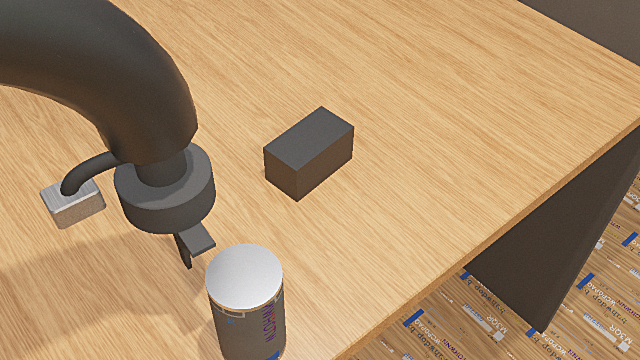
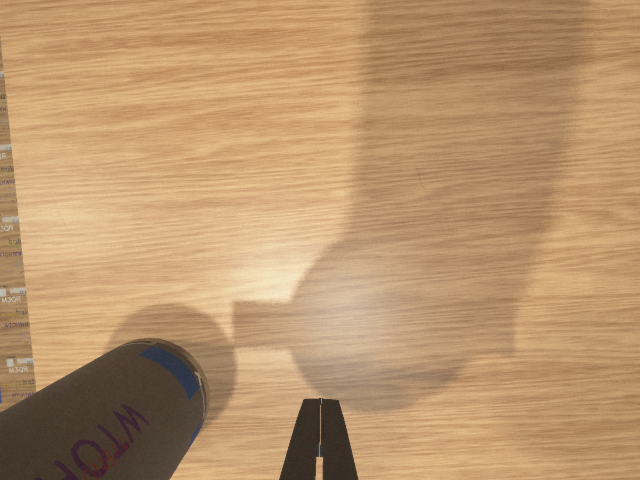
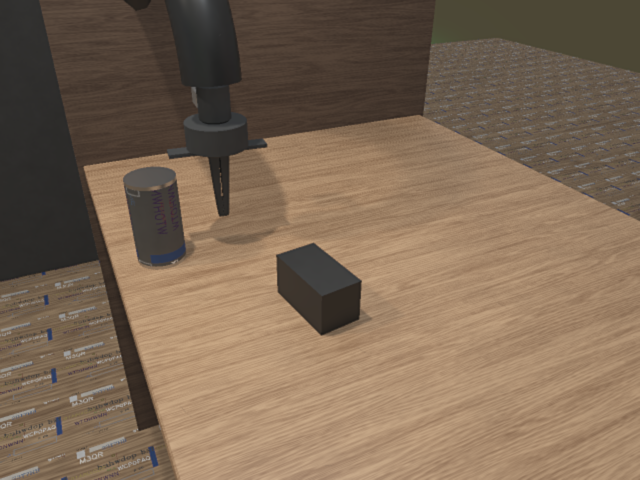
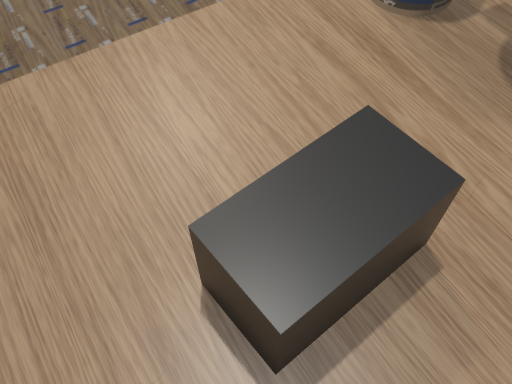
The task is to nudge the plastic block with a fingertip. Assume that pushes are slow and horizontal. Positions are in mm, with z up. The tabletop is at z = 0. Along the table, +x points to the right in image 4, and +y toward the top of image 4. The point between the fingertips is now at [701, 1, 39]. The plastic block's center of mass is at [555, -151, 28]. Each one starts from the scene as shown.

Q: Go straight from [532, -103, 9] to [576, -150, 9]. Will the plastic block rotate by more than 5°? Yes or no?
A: Yes

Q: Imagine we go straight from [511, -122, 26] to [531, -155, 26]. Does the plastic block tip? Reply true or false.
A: false

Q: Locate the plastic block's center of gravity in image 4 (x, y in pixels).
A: [323, 235]

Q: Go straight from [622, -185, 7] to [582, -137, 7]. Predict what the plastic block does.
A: It slides, and turns counterclockwise by about 25° (seen from above).

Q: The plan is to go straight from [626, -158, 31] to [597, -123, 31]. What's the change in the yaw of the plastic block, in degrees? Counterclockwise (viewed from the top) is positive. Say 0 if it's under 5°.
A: 23

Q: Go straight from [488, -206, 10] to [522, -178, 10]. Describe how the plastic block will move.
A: It slides along with almost no turn.

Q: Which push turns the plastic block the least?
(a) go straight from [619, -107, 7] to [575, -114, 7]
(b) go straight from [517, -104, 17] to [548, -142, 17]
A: (b)

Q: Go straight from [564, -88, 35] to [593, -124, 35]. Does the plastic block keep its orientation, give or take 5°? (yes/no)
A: no

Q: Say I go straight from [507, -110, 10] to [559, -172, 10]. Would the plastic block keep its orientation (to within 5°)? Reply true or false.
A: false

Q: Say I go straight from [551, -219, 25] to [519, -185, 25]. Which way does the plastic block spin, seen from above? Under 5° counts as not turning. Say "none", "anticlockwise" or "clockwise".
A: clockwise
